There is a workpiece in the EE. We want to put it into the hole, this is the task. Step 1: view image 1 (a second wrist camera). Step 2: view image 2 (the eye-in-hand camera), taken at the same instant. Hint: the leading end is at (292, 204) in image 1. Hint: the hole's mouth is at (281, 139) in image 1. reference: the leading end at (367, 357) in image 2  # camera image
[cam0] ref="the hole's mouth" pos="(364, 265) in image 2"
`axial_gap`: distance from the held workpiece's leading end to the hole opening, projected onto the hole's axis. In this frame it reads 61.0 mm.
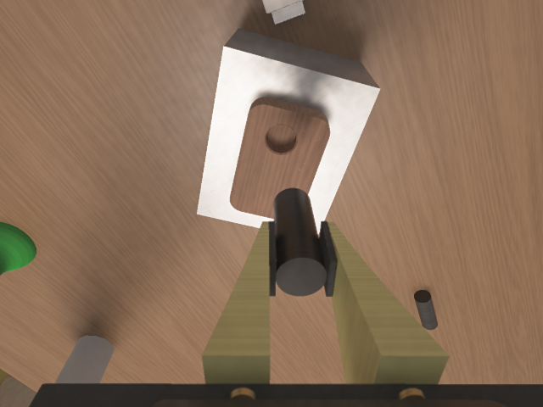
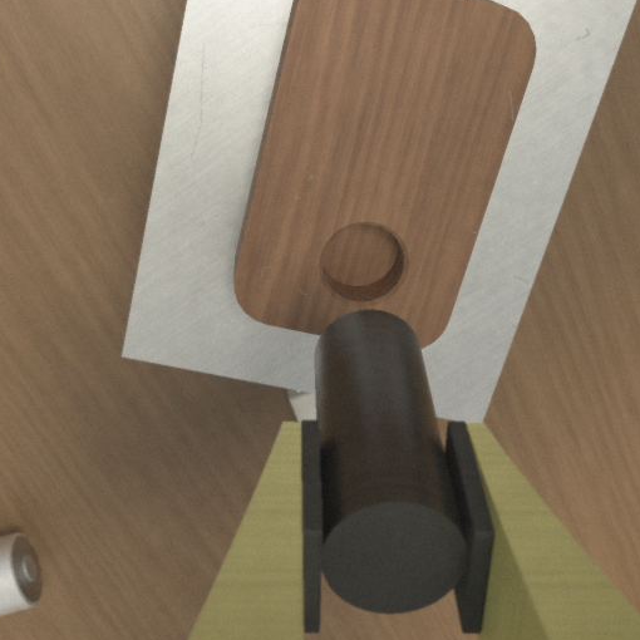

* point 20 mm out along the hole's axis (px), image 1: (280, 154)
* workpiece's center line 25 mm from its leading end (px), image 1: (295, 234)
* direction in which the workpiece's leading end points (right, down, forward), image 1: [0.00, -0.50, 0.87]
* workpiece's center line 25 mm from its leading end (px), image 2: (378, 441)
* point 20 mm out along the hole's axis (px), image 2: (375, 297)
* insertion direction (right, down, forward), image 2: [-0.06, -0.43, 0.90]
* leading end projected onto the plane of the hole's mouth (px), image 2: (335, 241)
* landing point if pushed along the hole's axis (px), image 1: (291, 148)
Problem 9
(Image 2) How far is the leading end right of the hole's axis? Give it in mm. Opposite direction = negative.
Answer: -5
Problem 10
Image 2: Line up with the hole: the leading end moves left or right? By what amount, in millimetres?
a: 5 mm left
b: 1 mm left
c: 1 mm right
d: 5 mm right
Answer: d
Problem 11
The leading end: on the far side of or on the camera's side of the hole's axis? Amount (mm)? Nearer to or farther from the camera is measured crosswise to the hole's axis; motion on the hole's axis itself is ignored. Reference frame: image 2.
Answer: 8 mm to the camera's side
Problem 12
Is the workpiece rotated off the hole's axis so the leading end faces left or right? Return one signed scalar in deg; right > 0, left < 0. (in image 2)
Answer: 4
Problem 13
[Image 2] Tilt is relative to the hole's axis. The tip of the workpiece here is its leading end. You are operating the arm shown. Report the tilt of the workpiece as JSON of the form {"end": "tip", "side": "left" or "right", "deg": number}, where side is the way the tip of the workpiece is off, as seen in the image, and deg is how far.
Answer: {"end": "tip", "side": "right", "deg": 4}
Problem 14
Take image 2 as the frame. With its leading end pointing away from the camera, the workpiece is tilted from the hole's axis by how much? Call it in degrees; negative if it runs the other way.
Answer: -3
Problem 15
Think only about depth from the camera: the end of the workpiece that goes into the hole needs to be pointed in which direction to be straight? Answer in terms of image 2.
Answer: Away from the camera
